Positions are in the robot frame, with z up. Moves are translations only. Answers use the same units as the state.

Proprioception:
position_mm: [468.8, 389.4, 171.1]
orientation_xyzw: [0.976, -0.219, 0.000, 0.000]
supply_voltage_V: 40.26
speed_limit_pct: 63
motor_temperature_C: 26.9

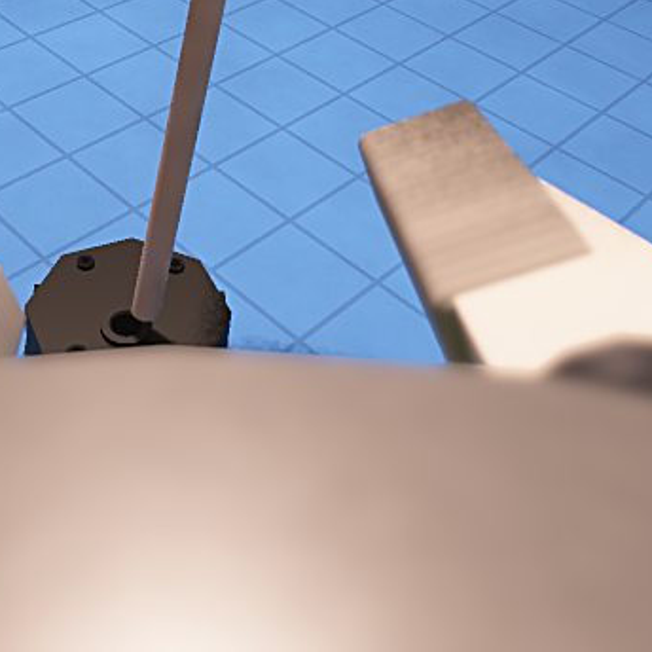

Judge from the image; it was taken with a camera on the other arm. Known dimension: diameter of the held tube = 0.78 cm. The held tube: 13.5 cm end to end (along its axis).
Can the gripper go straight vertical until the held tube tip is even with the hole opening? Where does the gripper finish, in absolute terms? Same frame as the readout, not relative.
[468.8, 389.4, 164.8]
